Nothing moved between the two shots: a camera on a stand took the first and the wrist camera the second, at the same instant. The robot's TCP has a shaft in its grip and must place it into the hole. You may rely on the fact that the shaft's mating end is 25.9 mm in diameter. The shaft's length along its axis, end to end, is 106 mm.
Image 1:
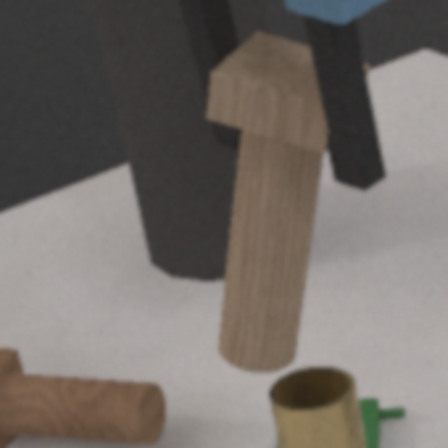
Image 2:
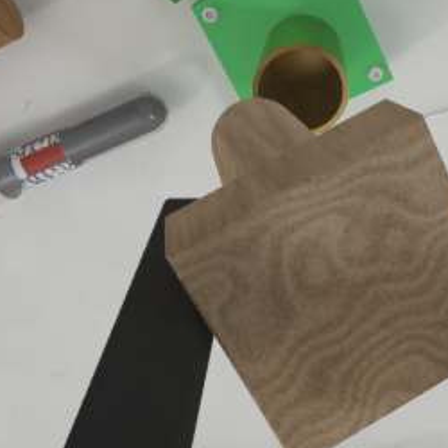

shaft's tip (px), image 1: (256, 354)
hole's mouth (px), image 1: (312, 388)
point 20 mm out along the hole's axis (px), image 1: (303, 338)
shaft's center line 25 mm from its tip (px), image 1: (264, 292)
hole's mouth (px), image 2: (300, 91)
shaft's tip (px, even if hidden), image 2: (255, 140)
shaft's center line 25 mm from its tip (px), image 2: (268, 160)
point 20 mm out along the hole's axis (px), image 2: (299, 111)
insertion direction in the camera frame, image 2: [-0.01, -0.36, 0.93]
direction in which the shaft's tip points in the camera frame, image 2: [-0.23, -0.20, 0.95]
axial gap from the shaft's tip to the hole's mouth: 15 mm
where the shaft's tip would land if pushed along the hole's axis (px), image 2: (259, 124)
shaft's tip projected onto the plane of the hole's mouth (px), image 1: (263, 391)
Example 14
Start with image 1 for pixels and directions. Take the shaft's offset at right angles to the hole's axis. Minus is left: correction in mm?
16 mm
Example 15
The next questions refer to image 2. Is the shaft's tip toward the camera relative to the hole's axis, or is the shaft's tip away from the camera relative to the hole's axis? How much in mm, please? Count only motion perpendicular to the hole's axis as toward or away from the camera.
away, 13 mm
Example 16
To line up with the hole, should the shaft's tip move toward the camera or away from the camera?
toward
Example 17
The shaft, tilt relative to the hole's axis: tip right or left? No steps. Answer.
left
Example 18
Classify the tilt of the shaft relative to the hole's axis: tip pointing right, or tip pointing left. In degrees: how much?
left, 11°
